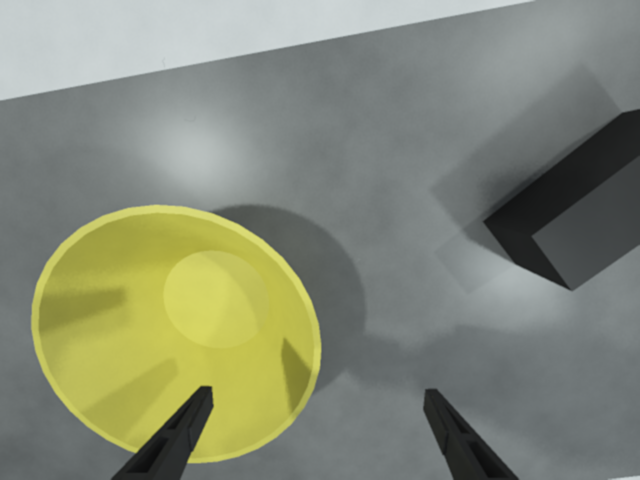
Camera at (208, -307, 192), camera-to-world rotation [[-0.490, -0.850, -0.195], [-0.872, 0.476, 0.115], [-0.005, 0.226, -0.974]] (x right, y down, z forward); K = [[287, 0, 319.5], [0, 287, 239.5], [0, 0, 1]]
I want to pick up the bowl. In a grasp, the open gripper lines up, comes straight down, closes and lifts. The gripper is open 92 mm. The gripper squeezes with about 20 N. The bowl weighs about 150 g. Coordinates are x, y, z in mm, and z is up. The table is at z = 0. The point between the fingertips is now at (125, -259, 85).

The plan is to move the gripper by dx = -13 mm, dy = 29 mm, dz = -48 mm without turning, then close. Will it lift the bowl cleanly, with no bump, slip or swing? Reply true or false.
false
